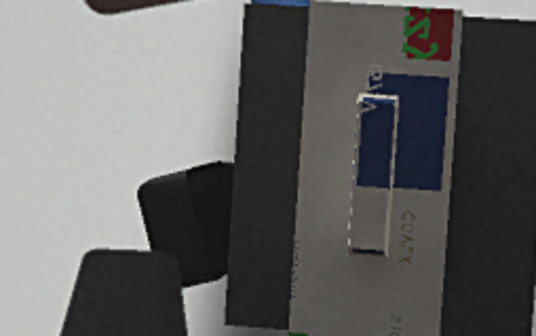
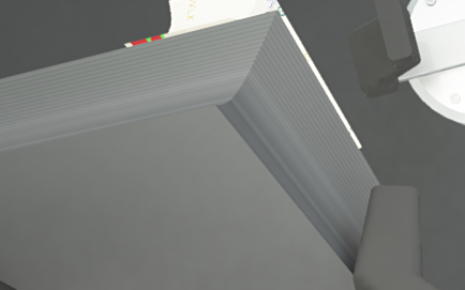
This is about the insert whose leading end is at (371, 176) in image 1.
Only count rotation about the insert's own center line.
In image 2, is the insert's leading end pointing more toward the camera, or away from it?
away

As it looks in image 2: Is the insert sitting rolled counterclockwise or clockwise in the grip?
counterclockwise

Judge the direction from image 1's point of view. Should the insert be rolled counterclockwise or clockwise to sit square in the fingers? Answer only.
counterclockwise

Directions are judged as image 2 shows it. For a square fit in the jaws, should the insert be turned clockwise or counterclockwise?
clockwise
